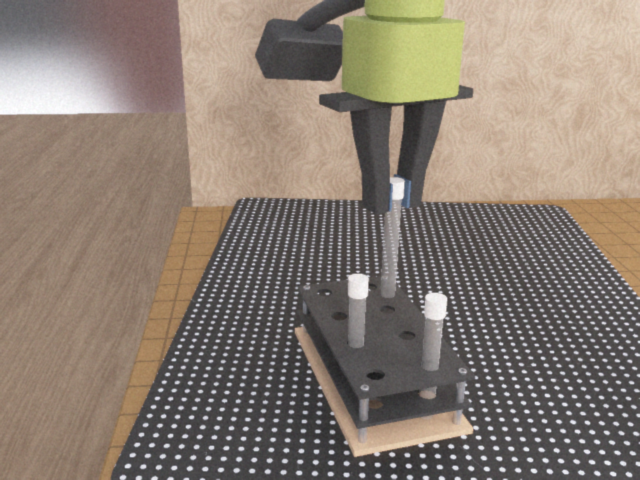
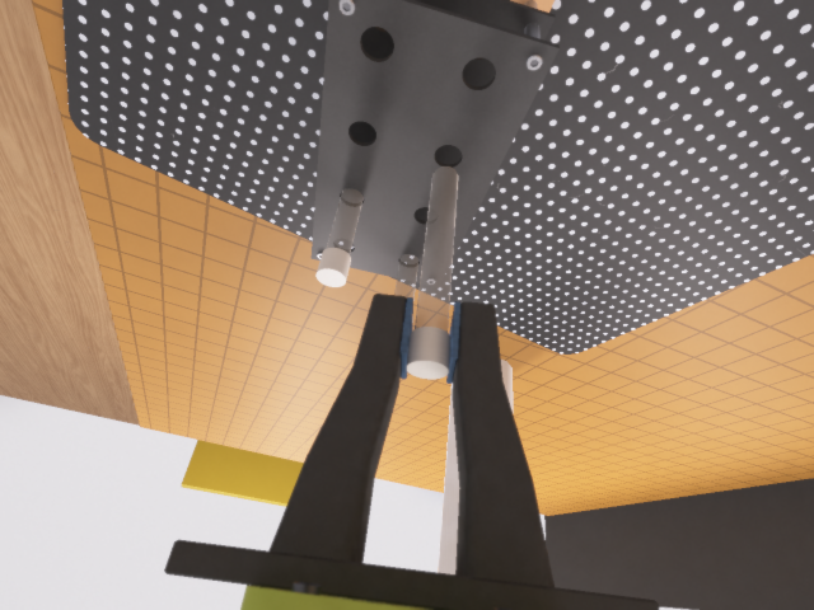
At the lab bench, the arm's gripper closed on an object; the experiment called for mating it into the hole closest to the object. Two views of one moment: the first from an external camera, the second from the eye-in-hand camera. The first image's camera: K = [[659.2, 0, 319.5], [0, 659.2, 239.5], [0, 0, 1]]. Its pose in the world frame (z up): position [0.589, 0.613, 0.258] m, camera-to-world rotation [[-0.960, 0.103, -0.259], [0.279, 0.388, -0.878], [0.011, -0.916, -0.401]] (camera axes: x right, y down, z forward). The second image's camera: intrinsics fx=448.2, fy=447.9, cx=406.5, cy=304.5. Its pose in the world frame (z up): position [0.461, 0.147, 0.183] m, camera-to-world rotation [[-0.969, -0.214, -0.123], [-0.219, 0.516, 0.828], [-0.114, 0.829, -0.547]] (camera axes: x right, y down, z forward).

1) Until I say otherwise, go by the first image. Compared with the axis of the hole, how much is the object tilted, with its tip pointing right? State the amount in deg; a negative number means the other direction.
0

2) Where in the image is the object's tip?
(387, 295)

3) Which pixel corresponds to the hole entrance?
(387, 309)

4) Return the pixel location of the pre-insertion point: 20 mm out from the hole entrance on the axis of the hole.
(388, 282)

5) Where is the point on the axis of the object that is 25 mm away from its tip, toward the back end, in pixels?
(389, 260)

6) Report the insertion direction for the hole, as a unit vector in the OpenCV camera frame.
[-0.01, 0.92, 0.40]

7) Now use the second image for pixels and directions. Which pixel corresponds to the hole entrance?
(448, 156)

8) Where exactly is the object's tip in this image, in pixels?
(445, 175)

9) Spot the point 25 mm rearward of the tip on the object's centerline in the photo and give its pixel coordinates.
(440, 224)

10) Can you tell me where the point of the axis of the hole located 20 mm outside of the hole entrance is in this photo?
(444, 192)

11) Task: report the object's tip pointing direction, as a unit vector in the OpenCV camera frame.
[0.11, -0.83, 0.55]

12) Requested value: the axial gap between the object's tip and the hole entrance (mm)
11.0 mm

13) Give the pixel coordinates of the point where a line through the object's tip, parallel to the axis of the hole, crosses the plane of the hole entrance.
(447, 156)

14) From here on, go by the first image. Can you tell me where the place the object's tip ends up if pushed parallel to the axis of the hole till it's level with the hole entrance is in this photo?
(386, 309)
